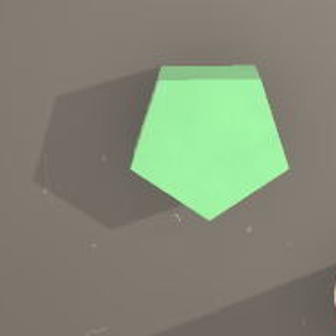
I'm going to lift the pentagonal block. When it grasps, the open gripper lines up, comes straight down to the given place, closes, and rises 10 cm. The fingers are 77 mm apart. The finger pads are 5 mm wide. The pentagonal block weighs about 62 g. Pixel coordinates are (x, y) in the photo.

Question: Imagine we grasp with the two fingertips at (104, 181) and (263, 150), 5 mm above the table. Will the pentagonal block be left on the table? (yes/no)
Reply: yes
